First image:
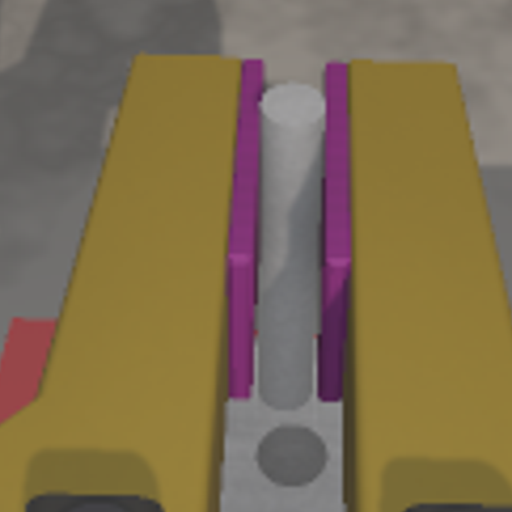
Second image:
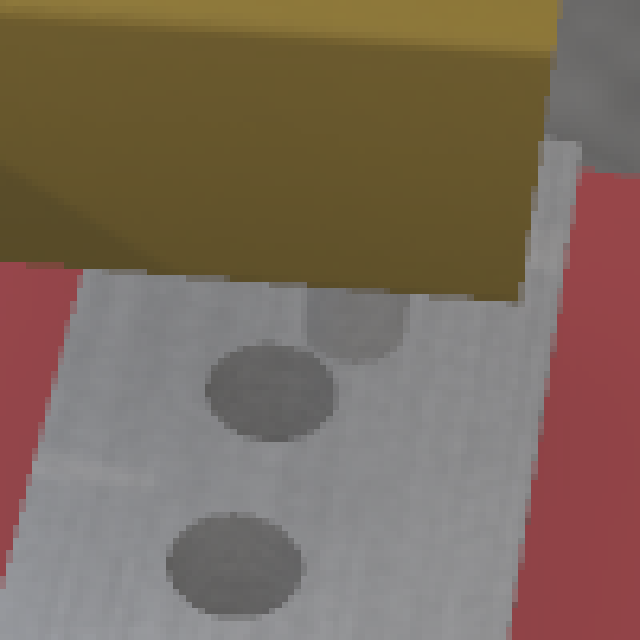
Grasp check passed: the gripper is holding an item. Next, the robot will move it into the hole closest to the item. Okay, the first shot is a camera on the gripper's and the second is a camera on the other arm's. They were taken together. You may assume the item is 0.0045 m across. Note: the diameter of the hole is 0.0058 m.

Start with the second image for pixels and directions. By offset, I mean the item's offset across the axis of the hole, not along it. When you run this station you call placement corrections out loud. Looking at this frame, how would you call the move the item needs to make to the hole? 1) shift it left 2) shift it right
1
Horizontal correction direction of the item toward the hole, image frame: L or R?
L
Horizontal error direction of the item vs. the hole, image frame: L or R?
R
